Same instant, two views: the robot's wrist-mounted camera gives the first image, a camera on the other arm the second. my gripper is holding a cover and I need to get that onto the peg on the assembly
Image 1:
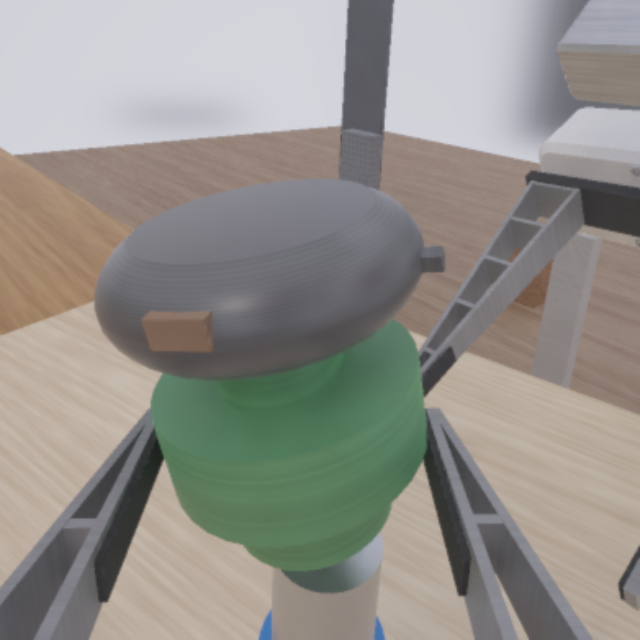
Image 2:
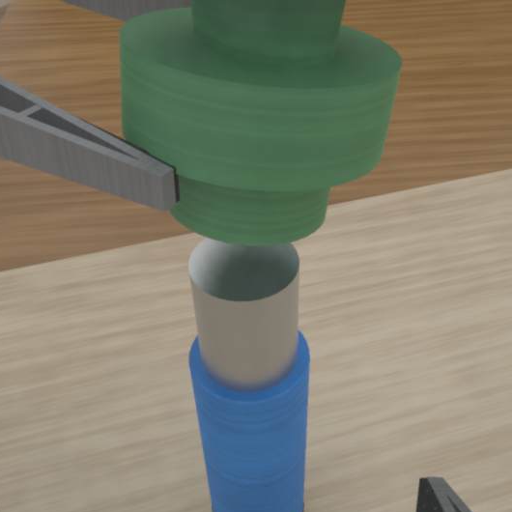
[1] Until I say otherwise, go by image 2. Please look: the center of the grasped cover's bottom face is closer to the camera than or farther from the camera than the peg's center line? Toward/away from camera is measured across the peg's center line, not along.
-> Farther
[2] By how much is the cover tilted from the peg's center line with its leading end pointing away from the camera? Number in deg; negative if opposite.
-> -9
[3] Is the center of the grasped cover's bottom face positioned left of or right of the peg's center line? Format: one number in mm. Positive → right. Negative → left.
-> 1.2
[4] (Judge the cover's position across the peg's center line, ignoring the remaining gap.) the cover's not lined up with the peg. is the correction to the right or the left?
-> to the left
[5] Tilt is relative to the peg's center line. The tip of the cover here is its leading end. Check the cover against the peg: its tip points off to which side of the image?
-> Left
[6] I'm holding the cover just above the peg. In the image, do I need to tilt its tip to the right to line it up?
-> Yes
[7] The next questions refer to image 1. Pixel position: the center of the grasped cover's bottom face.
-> [314, 500]
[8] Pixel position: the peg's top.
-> [328, 542]
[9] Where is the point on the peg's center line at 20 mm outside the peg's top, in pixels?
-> [332, 465]
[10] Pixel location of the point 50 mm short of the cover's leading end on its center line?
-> [266, 274]
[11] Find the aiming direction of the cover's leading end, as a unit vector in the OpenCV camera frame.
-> [0.15, 0.93, 0.34]
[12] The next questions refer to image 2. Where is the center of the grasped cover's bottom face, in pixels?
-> [246, 204]
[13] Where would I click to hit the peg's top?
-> [244, 261]
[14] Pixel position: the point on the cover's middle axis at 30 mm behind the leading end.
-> [261, 51]
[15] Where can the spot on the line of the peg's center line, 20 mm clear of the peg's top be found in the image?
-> [239, 183]
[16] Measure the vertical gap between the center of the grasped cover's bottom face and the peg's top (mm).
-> 12.3 mm
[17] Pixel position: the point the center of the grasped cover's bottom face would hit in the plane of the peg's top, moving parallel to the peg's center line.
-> [249, 251]
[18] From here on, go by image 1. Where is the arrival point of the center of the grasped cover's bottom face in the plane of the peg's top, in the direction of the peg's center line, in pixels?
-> [312, 546]
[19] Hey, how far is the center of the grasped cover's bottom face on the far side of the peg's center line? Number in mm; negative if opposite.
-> -1.3
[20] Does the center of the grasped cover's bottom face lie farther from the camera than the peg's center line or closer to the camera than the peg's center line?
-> Closer
